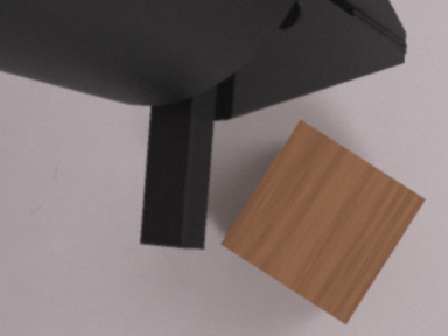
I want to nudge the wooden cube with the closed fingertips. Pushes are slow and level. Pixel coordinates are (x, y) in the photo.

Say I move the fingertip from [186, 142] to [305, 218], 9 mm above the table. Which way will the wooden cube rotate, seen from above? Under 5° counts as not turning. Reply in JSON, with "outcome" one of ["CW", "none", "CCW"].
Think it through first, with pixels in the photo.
In the photo, it goes mostly right.
The center of mass is at [316, 222].
The push's line passes through the center of mass.
Pushing right, through the center of mass, slides it with almost no turn.
Answer: {"outcome": "none"}
